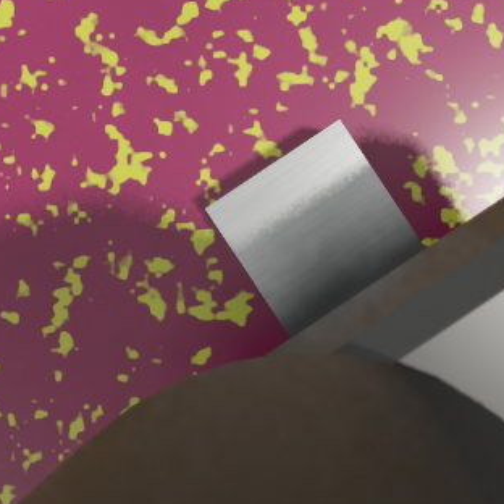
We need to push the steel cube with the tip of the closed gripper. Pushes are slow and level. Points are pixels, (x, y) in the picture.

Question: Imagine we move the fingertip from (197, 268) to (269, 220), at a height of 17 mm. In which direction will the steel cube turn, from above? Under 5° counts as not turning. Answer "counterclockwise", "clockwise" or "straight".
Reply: clockwise
